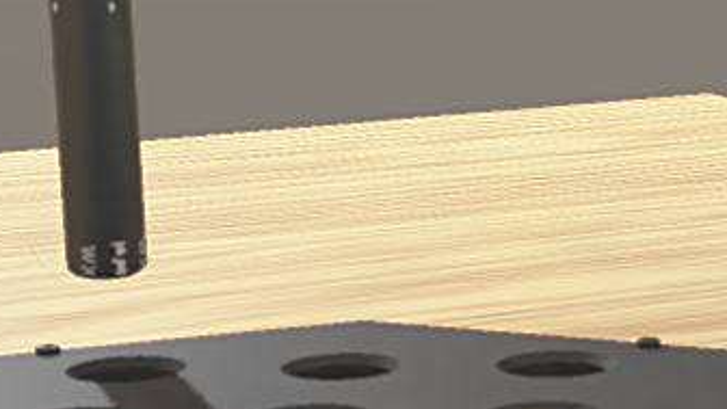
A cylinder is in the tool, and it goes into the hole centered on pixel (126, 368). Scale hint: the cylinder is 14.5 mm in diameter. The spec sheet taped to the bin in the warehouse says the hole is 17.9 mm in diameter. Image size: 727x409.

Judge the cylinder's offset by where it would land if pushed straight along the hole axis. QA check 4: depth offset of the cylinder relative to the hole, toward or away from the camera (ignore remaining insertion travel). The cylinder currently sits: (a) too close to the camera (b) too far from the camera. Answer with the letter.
b
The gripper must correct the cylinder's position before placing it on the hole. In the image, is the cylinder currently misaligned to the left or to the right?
To the left
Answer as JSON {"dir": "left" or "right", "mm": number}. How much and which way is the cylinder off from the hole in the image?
{"dir": "left", "mm": 2.3}
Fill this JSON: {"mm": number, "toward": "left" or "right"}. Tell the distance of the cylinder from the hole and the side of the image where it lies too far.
{"mm": 2.3, "toward": "left"}
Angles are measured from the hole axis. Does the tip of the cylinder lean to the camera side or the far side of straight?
It leans to the far side, by 4°.
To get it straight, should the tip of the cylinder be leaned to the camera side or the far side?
Lean it 4° to the camera side.
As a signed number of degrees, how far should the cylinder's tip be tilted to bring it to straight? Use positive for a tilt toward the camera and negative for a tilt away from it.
+4°
